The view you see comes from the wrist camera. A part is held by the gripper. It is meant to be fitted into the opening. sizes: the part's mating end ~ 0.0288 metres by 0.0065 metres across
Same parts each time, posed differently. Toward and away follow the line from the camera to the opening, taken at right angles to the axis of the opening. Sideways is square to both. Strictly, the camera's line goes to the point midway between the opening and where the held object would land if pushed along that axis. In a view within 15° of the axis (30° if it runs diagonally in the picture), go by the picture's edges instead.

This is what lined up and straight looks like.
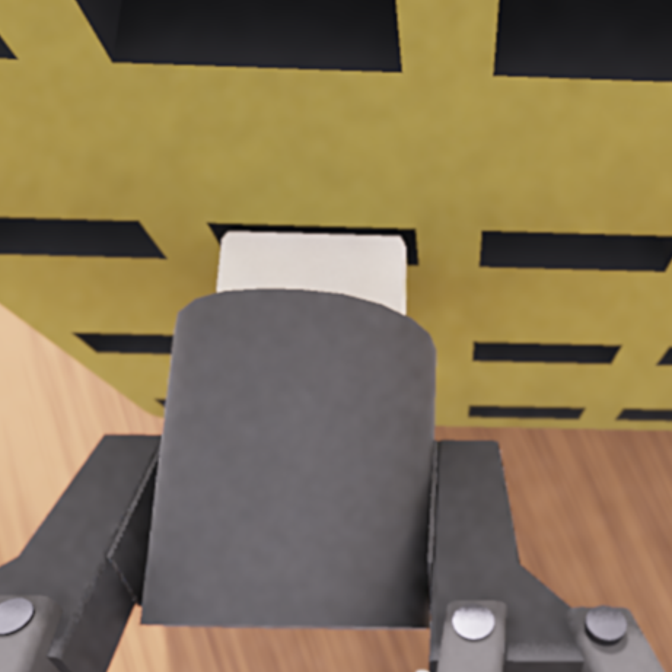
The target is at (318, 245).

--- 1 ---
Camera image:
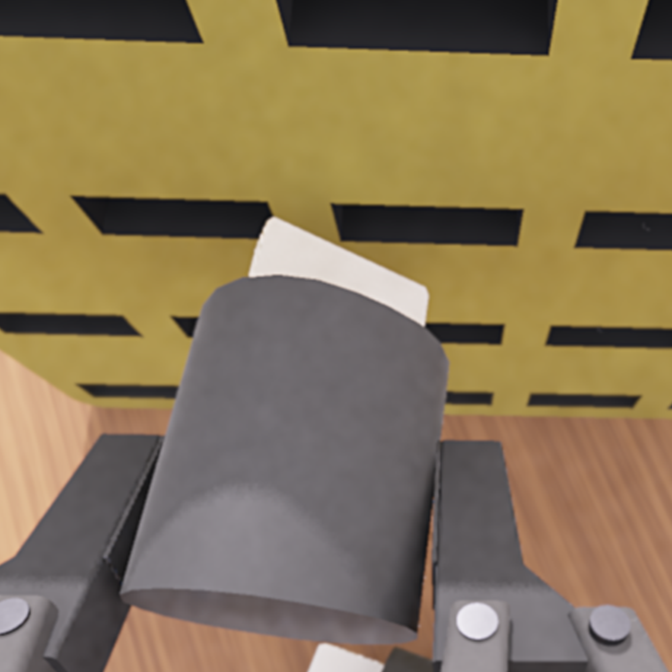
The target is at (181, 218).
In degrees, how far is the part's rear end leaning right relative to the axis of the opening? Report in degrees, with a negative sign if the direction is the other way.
-7

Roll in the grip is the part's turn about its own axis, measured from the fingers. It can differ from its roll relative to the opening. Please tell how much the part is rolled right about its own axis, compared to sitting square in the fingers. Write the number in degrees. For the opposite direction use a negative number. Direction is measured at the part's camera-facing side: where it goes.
30

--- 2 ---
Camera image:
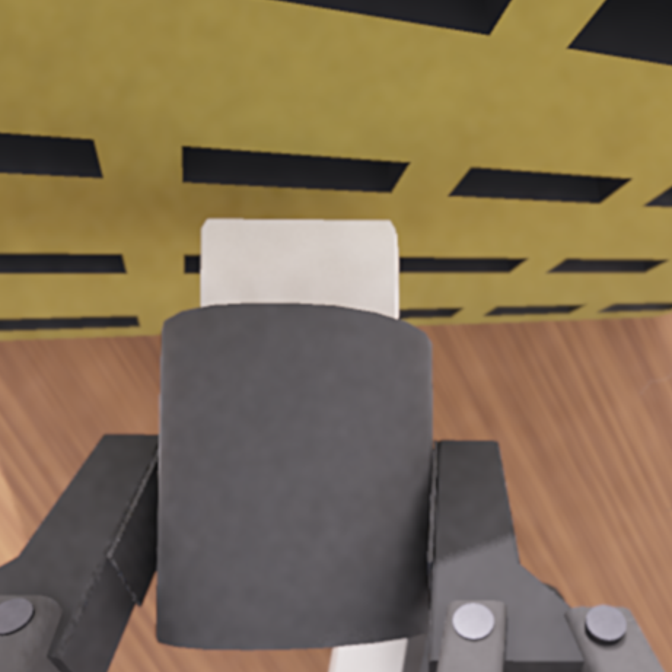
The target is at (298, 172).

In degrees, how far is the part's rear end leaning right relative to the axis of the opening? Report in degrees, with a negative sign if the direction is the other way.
-8

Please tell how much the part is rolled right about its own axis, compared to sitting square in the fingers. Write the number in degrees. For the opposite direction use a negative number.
1

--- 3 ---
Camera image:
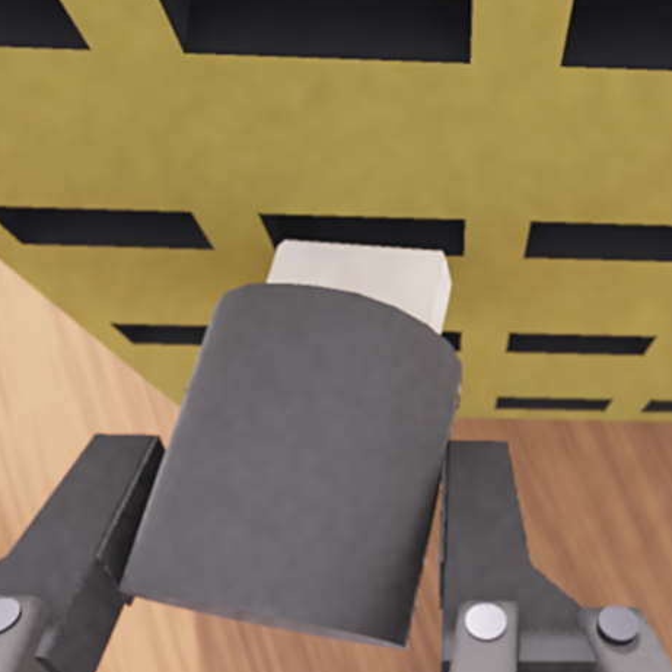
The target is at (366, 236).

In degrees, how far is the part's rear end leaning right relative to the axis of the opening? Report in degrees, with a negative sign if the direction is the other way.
-10

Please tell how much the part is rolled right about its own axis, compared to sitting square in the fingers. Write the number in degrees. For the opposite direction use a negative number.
-9

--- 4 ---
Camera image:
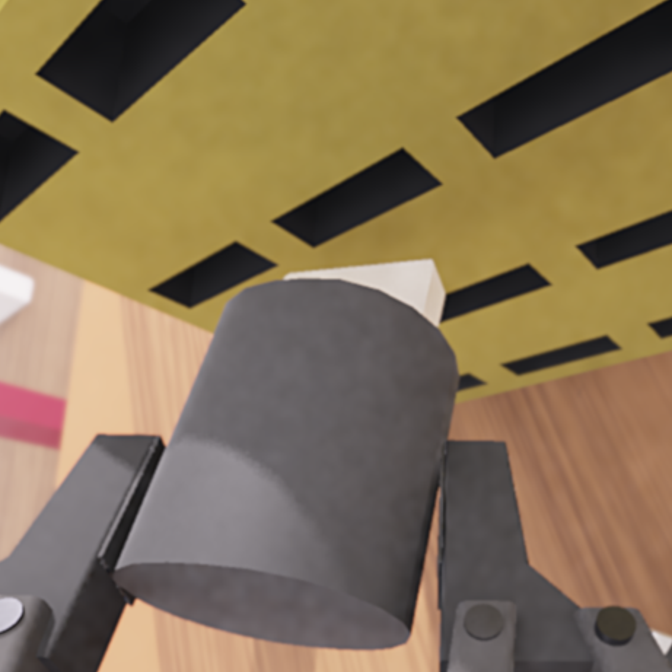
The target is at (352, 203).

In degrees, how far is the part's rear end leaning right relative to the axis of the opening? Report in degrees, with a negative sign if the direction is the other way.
-10

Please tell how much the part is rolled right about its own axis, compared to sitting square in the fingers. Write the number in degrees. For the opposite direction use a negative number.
-16

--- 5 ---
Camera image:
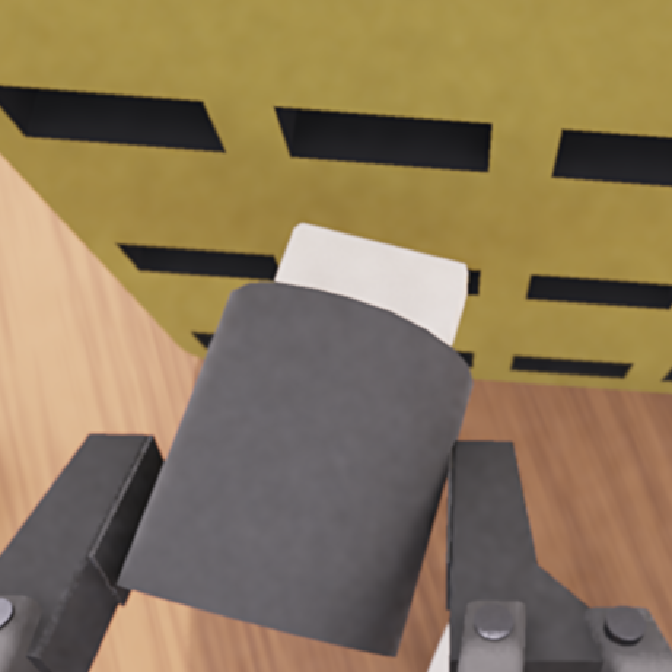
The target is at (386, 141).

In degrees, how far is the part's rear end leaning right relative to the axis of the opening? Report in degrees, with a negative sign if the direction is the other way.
-11

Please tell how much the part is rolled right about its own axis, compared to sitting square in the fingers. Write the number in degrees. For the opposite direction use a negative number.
0
